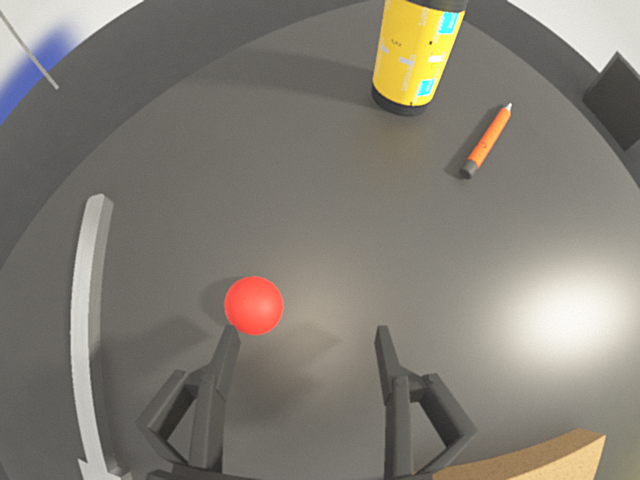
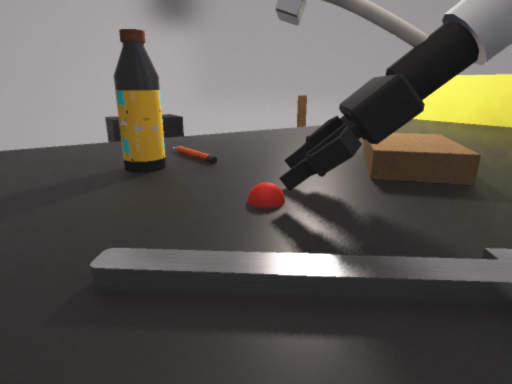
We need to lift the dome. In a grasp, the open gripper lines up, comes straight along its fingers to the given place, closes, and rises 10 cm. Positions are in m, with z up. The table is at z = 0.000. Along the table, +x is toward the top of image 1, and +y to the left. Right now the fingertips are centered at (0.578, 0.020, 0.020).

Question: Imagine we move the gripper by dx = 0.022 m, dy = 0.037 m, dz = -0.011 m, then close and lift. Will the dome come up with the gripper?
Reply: Yes.

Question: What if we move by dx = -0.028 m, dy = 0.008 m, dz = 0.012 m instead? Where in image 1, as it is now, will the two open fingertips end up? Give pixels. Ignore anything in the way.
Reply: (216, 385) and (364, 390)

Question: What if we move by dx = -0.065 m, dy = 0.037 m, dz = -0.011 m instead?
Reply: (190, 425) and (309, 439)

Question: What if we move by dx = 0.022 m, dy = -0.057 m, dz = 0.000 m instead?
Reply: (341, 297) and (465, 290)
